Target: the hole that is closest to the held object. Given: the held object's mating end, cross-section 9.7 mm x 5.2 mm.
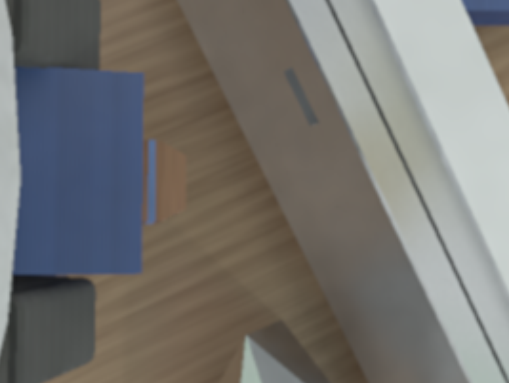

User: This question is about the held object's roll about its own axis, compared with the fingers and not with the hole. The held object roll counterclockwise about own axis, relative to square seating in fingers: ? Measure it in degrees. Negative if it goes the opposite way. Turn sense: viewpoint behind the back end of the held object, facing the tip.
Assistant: 8
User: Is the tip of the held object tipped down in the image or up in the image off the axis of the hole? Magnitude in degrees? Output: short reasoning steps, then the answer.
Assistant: Tip at (184, 184)
10 mm back along its center line: (101, 182)
If it were straight, that would be at (111, 221)
The difference has a component of 39.4 px up in the image
At about 8.27 px/mm, that's 39.4 / 8.27 = 4.8 mm
Its back end leans asin(4.8 / 10) = 29° that way, so its tip points down in the image
Answer: down, 29°
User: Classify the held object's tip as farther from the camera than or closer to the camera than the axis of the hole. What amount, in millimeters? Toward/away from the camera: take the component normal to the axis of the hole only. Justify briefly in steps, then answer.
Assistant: Tip at (184, 184), hole at (301, 97)
Gap along the axis ≈ 25.3 mm
Pushed straight in, it lands at (356, 94)
Its miss has a component of 50.2 px closer to the camera
Scale that way ≈ 2.16 px/mm
Offset = 50.2 / 2.16 = 23.2 mm
Answer: closer, 23.2 mm
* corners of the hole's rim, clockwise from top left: (283, 71), (291, 66), (319, 123), (309, 125)
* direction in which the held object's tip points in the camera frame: [0.97, 0.02, 0.24]
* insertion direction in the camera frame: [0.87, -0.46, 0.17]
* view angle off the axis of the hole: 74°
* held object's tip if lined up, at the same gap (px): (161, 168)
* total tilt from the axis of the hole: 29°
